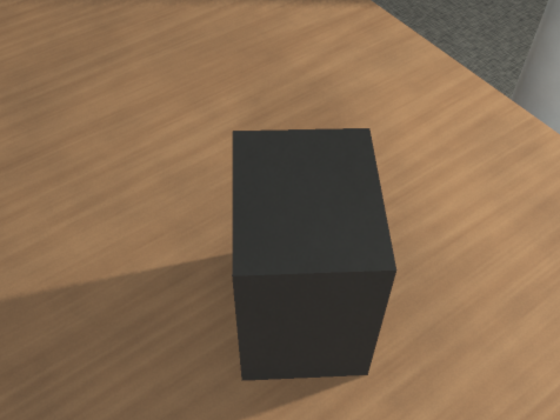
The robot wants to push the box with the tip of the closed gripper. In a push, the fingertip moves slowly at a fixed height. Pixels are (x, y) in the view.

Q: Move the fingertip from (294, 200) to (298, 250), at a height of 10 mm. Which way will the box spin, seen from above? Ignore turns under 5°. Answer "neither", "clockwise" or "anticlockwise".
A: neither
